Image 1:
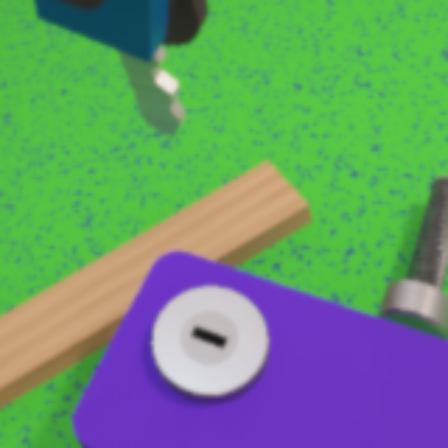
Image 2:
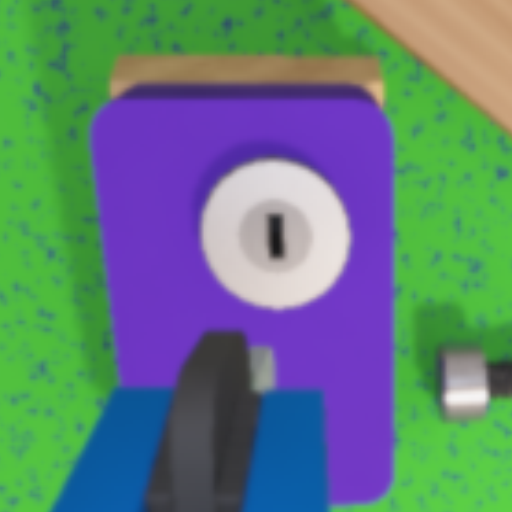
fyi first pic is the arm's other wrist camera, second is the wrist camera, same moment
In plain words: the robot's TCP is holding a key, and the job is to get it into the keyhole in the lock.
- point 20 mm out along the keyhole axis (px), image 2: (273, 263)
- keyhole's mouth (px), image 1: (209, 337)
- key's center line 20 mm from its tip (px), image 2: (244, 420)
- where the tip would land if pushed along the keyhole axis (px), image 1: (210, 337)

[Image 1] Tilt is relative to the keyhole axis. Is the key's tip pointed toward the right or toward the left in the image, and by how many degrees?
Toward the right, 6°

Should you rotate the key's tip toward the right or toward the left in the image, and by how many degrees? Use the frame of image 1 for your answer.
Toward the left, 6°
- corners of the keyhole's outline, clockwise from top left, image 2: (266, 213), (283, 213), (285, 259), (268, 260)
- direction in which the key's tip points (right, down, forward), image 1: [0.26, 0.66, 0.71]
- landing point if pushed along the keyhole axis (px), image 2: (275, 238)
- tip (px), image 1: (170, 130)
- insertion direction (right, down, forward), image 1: [0.16, 0.70, 0.69]
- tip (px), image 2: (265, 370)

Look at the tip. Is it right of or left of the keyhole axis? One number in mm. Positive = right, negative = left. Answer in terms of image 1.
0
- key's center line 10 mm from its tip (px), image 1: (157, 93)
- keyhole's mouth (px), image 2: (275, 236)
